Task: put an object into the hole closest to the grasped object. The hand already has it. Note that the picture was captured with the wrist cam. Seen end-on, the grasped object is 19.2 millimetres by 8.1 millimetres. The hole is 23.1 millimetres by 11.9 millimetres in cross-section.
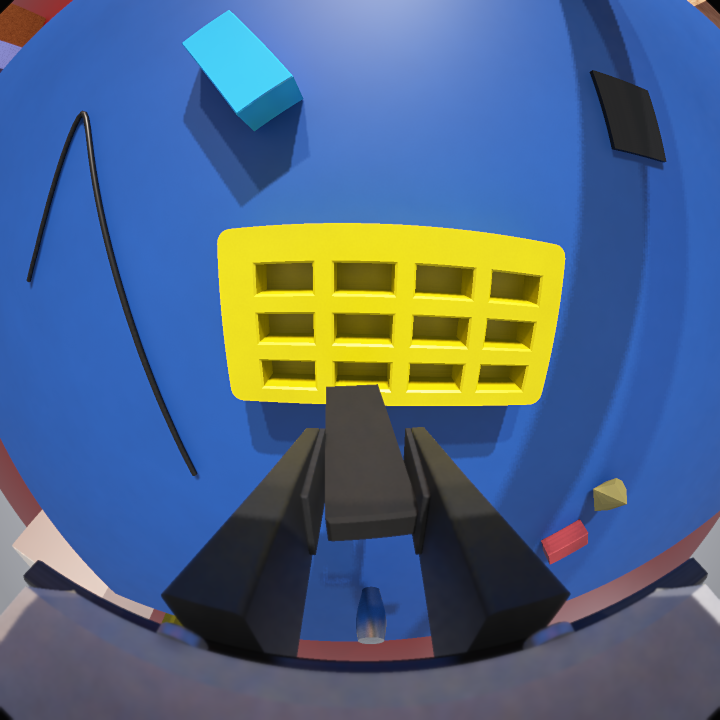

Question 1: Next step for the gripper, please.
Swing the object's tail end 6 degrees to the left, pivoting on its tip. Shift the object 3.5 mm to the right and 1.9 mm nearer to the camera. Then slide it straight in.

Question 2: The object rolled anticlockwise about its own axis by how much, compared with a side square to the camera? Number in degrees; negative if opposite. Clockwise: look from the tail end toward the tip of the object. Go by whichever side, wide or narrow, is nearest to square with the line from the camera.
-6
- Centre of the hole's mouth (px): (362, 376)
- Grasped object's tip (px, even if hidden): (352, 394)
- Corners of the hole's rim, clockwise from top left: (334, 362), (390, 364), (389, 390), (334, 389)
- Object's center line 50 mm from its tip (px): (366, 486)
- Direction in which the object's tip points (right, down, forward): [-0.09, -0.35, 0.93]
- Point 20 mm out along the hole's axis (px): (361, 399)
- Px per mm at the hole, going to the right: 2.4
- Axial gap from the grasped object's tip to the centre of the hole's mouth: 12.4 mm
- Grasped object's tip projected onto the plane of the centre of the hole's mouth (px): (353, 380)
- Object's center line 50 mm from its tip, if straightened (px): (344, 487)
